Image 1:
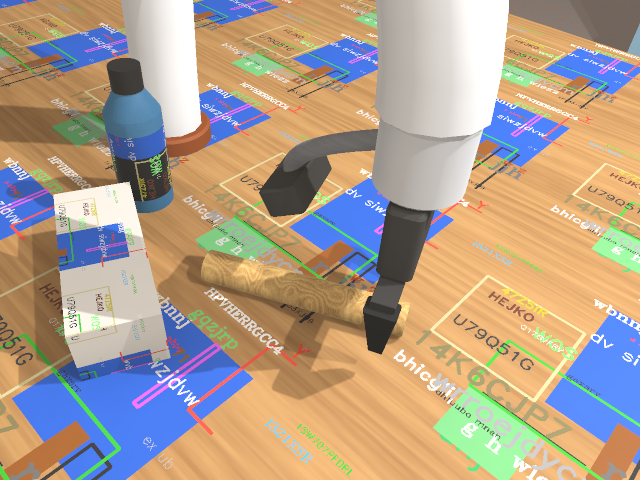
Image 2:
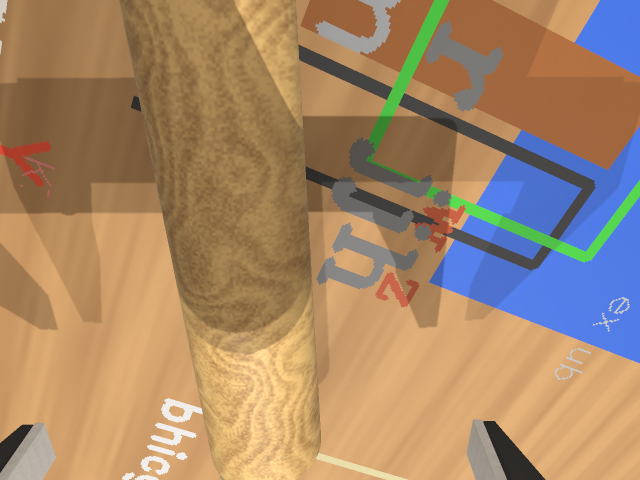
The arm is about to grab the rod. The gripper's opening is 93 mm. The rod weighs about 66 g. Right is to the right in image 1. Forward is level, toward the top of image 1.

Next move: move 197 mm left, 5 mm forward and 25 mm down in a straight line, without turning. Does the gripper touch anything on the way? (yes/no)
yes
